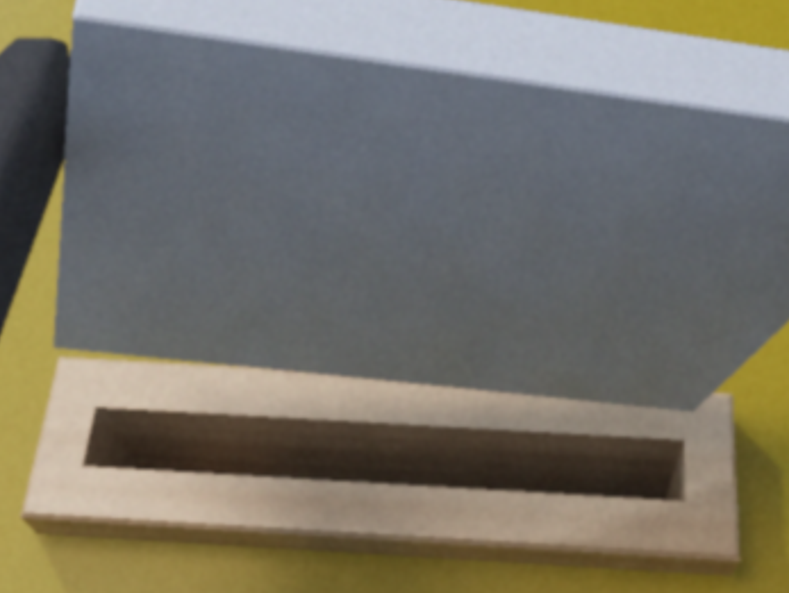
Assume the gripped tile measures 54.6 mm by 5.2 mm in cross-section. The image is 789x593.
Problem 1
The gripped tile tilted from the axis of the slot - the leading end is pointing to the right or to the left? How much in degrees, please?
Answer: left, 15.1°
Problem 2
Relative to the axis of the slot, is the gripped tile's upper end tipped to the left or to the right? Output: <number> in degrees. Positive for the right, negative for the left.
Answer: 15.1
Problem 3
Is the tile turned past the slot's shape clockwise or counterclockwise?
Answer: counterclockwise
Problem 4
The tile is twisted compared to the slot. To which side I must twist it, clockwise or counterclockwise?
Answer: Clockwise
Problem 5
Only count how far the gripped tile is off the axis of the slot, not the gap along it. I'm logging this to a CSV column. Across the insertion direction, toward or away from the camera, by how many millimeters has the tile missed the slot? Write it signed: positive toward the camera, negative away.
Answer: -3.7
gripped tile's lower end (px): (388, 352)
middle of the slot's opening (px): (384, 453)
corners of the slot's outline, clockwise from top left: (95, 406), (684, 439), (685, 501), (81, 466)
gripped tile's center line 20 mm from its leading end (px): (441, 252)
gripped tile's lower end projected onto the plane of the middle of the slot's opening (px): (398, 409)
